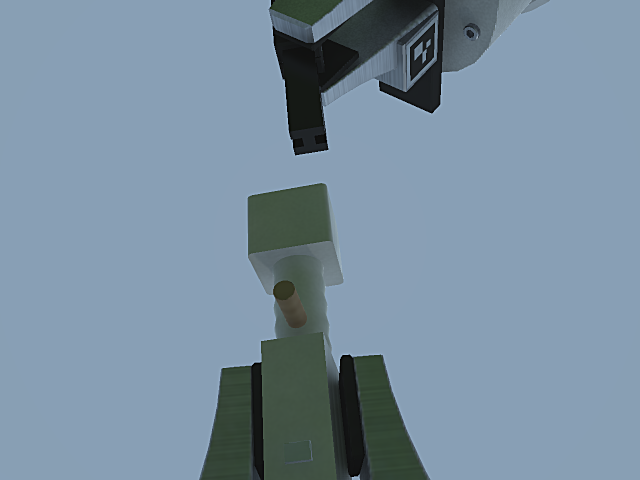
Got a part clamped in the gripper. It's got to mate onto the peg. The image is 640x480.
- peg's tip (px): [309, 141]
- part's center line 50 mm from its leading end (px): [311, 461]
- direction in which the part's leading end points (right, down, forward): [-0.08, -0.82, 0.57]
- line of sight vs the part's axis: 52 degrees
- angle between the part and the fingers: 1 degree
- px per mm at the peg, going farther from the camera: 3.2
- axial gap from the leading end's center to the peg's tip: 16.5 mm
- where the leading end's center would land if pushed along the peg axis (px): [289, 153]
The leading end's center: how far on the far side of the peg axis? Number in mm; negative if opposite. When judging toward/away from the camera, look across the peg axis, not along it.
3.5
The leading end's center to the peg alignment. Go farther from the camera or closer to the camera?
closer
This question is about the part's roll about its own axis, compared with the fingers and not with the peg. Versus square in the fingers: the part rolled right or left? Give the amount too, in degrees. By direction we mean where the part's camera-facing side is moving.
left, 10 degrees
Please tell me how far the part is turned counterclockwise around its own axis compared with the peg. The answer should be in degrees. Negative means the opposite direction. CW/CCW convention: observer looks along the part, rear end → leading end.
1
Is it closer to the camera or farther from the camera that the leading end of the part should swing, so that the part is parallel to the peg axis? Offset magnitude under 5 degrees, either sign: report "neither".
neither
